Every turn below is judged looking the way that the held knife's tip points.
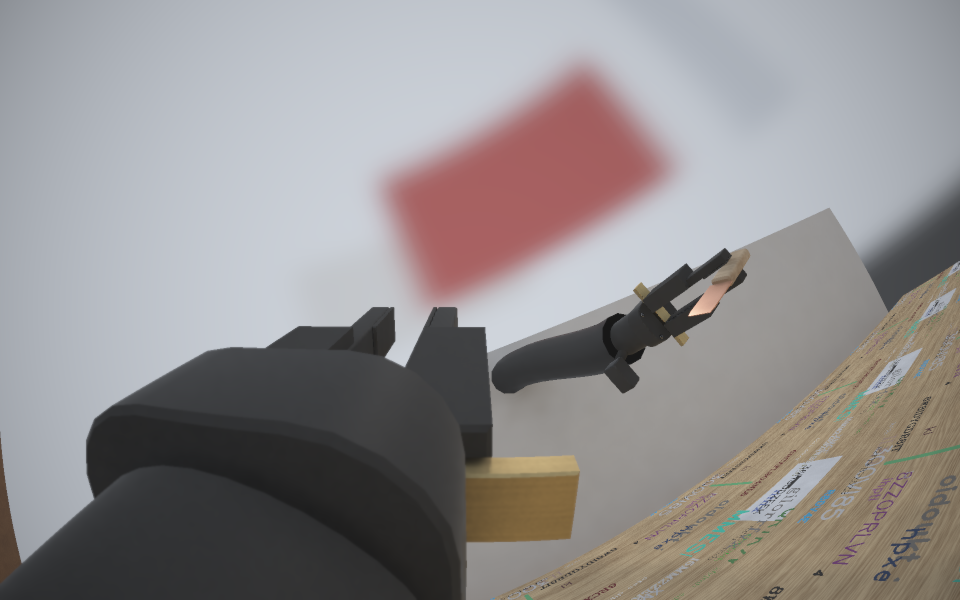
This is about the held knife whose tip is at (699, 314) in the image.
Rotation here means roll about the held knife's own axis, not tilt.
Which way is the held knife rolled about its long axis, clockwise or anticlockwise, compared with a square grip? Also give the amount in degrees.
Anticlockwise, 17°
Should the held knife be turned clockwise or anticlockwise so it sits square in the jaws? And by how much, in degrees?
Clockwise, 17°
